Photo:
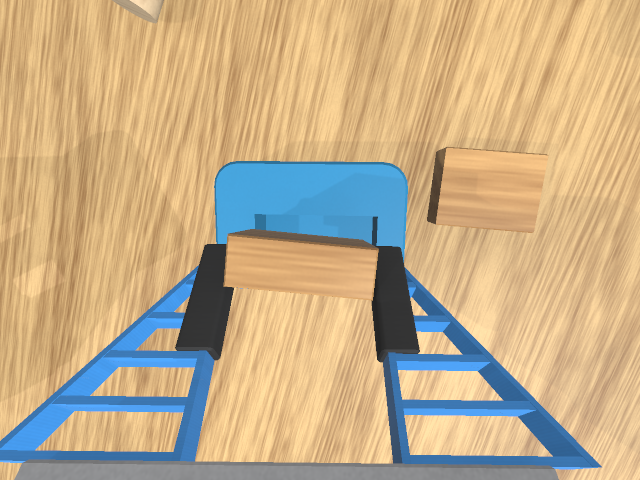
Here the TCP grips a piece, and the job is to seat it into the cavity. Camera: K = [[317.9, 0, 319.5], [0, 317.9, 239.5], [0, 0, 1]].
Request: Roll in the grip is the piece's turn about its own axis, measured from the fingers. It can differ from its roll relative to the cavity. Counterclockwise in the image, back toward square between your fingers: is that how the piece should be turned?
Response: Yes
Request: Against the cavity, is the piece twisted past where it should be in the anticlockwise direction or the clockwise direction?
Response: clockwise
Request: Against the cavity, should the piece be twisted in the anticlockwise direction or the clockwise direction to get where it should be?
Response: anticlockwise
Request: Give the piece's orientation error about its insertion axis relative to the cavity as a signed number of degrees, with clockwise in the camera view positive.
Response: 5°
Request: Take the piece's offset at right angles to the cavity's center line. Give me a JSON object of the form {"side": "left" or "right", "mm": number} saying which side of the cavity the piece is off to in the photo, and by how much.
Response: {"side": "left", "mm": 2}
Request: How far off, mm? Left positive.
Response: 2 mm
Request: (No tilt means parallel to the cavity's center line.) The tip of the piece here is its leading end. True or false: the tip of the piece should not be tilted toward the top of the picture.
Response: False
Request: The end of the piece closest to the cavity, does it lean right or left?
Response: It leans left.
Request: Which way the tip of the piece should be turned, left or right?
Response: It should be turned to the right.
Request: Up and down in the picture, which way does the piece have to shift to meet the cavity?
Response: Up
